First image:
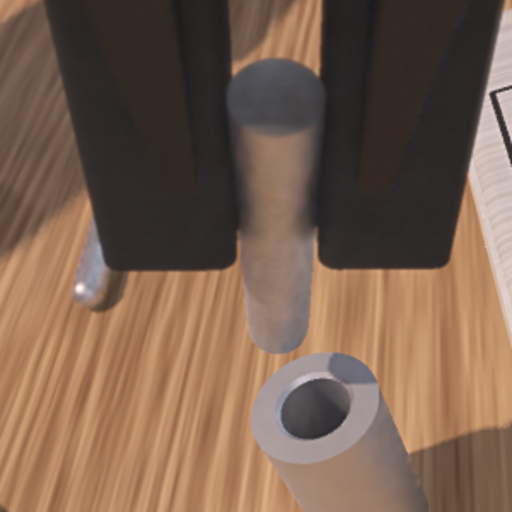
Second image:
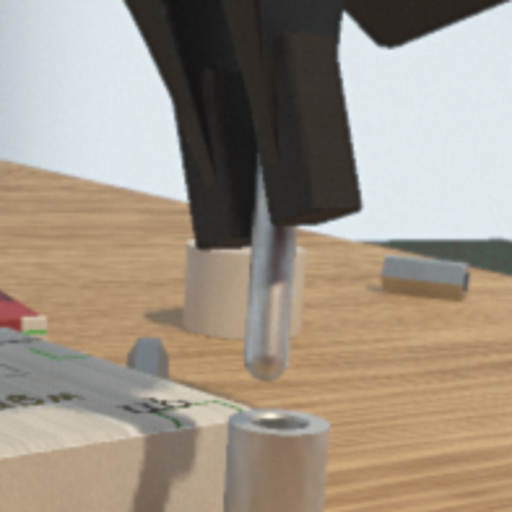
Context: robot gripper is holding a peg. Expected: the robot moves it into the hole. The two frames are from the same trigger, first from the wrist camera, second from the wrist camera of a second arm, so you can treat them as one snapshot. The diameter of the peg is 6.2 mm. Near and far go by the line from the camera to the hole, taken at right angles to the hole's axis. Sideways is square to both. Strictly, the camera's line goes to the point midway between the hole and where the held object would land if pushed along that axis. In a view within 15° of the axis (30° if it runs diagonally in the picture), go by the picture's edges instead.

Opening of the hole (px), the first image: (313, 405)
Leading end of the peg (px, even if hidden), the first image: (278, 336)
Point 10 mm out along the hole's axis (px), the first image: (281, 346)
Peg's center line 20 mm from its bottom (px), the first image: (277, 235)
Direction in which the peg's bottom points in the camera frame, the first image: [-0.01, 0.38, 0.92]
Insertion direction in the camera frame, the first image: [0.33, 0.60, 0.73]
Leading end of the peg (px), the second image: (264, 380)
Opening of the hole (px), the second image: (279, 421)
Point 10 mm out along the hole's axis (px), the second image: (283, 351)
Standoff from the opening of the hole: 0.007 m
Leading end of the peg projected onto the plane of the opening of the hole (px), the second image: (261, 428)
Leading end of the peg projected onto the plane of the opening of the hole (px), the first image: (298, 374)
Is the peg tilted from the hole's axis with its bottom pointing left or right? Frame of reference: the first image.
Left
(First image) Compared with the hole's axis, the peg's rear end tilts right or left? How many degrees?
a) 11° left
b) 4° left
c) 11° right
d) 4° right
c
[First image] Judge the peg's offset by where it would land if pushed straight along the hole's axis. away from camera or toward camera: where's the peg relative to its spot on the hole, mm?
away from camera, 5 mm
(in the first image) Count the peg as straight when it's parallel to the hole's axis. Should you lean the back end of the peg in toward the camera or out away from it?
away
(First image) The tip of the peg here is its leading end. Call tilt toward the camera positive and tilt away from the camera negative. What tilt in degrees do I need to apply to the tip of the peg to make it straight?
+24°
